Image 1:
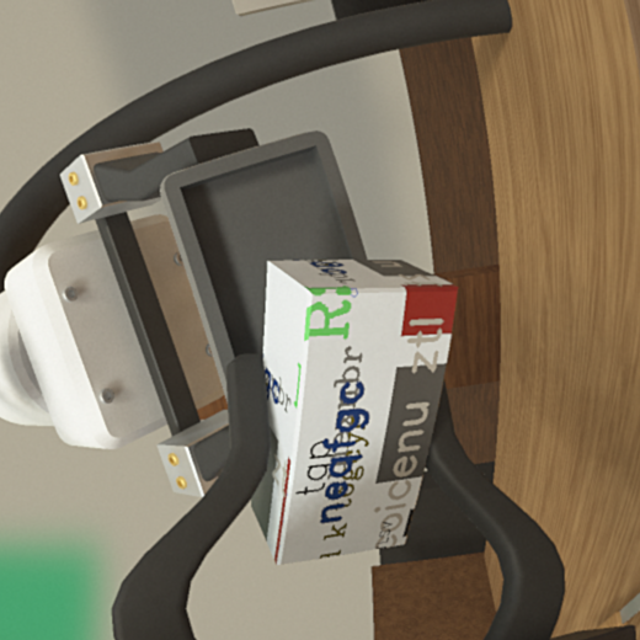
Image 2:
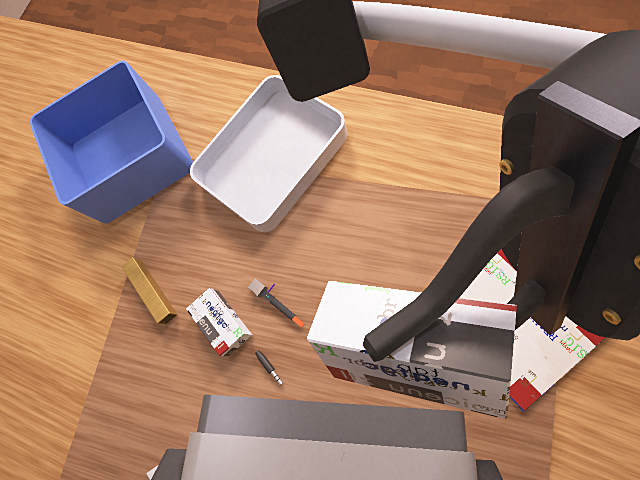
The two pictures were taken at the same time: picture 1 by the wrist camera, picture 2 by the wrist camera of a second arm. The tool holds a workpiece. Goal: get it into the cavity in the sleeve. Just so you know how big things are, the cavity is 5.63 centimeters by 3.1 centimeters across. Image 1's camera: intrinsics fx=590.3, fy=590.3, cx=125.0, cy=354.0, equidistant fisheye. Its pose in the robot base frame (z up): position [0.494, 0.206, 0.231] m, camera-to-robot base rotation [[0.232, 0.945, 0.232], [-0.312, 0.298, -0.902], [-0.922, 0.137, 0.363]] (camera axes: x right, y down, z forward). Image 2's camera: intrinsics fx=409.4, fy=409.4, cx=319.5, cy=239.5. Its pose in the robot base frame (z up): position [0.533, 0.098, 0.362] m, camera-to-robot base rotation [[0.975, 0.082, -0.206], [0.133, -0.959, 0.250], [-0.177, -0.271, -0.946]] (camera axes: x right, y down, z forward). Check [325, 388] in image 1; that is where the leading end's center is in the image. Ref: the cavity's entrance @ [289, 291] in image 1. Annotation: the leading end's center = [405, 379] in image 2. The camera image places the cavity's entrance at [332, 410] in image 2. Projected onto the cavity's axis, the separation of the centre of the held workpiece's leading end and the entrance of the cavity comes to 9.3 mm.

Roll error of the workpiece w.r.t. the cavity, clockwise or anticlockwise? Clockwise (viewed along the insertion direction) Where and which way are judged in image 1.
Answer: clockwise

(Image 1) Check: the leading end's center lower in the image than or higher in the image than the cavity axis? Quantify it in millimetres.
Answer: lower, 19.0 mm

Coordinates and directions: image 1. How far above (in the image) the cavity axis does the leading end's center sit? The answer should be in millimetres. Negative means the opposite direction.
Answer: -19.0

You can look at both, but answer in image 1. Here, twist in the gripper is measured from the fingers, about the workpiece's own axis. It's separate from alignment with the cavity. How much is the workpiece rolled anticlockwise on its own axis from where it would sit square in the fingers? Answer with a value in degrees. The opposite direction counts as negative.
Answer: -1
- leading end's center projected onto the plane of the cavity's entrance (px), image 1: [317, 379]
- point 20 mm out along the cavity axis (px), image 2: [335, 337]
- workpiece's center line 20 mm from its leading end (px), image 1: [366, 436]
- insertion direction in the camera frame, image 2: [-0.07, 0.89, -0.46]

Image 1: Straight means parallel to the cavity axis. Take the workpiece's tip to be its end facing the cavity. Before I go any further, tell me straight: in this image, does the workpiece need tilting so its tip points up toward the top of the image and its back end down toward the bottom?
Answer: No

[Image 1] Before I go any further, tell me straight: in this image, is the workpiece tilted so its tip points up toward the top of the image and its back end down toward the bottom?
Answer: Yes
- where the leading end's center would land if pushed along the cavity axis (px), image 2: [406, 415]

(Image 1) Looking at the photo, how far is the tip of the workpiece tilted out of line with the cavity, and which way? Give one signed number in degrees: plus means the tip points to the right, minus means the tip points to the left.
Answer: -12°

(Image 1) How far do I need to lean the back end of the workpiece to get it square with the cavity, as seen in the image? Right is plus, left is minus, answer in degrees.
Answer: -12°
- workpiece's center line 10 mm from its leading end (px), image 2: [412, 347]
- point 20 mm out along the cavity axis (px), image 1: [304, 298]
